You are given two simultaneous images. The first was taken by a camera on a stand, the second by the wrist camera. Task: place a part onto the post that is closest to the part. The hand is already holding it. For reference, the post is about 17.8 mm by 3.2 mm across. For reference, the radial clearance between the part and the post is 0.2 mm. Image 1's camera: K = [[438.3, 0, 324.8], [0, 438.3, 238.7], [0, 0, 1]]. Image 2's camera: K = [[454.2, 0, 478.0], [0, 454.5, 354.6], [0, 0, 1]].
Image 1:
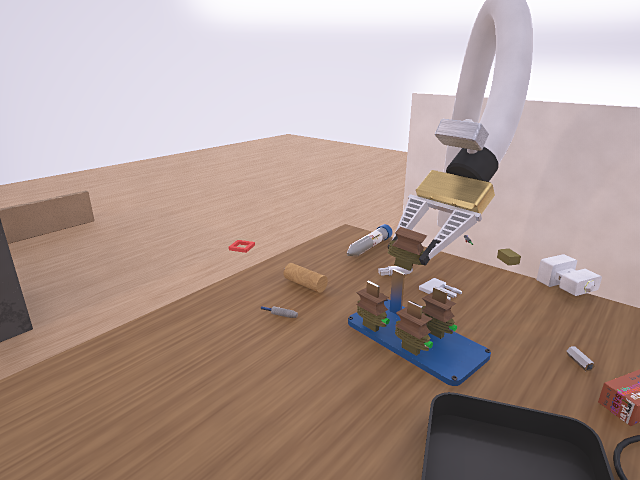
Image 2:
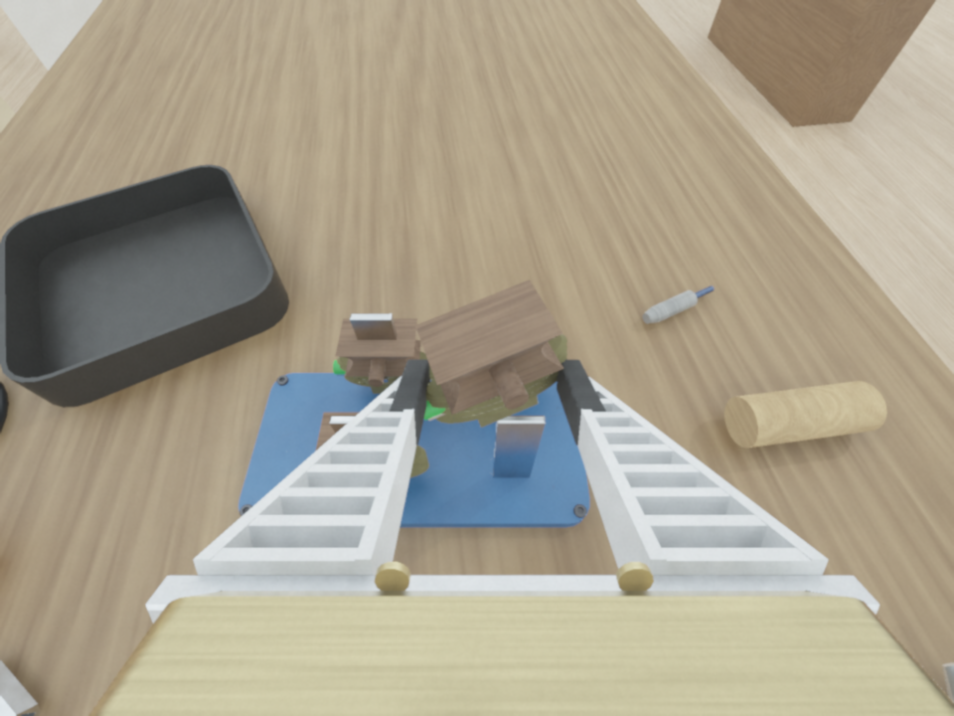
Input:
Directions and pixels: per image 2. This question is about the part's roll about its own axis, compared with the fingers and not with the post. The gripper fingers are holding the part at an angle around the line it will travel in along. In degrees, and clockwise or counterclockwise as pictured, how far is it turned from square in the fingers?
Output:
20 degrees, counterclockwise

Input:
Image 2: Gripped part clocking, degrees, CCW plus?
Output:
+20°

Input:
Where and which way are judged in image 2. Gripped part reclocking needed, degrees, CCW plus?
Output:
-20°

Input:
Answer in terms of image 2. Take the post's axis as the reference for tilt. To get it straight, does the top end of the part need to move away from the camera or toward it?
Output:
Away

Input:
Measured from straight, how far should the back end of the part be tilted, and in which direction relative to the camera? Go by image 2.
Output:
2°, away from the camera

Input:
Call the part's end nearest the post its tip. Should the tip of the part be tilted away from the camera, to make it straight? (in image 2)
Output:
No

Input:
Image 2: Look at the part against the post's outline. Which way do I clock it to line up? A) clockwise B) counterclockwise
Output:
A

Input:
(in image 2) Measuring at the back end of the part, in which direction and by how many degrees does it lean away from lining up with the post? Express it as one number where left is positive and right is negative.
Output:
+9°

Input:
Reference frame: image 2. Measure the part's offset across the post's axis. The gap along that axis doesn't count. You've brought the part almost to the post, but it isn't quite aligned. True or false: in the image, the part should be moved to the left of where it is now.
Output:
False
